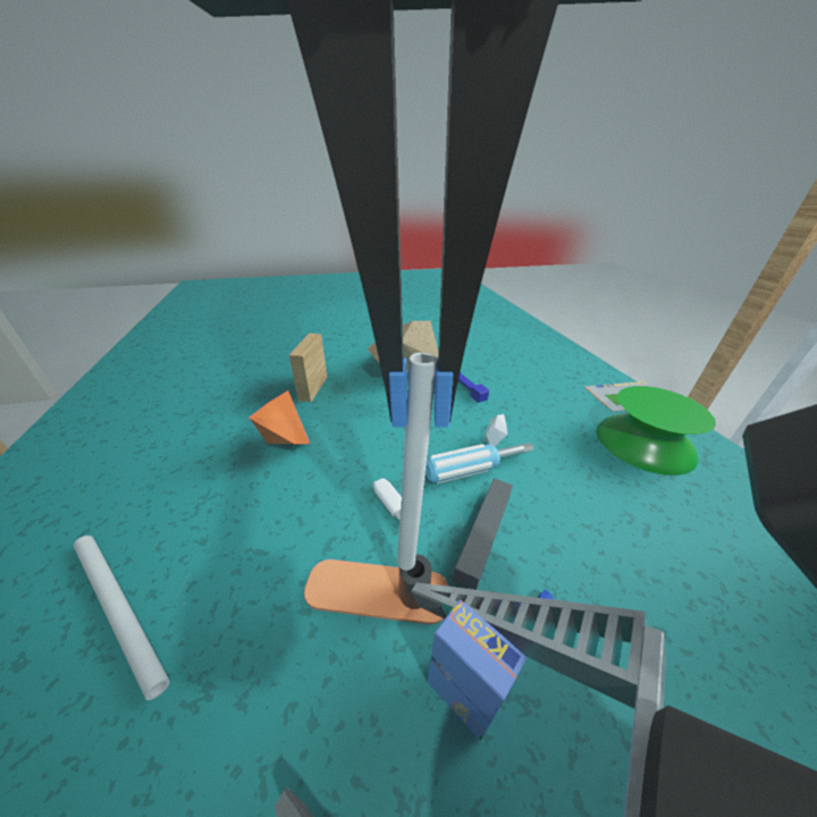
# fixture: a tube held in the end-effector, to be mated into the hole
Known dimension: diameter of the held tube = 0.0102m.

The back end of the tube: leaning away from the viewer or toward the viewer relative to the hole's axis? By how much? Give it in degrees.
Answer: Away, 1°

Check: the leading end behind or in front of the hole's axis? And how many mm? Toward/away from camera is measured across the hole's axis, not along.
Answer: Behind, 2 mm

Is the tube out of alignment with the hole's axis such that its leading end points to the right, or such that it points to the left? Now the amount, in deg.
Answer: Left, 2°

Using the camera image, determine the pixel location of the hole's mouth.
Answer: [415, 568]

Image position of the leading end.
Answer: [405, 561]

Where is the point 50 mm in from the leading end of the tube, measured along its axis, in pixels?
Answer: [411, 503]

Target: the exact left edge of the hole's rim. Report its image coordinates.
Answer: [406, 568]

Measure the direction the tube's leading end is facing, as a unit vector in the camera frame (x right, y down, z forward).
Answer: [-0.05, 0.83, 0.56]

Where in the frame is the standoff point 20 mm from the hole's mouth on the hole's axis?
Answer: [416, 548]

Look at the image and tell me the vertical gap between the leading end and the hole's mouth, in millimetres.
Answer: 4 mm

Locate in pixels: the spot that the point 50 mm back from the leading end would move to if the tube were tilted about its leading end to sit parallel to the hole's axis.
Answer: [407, 504]
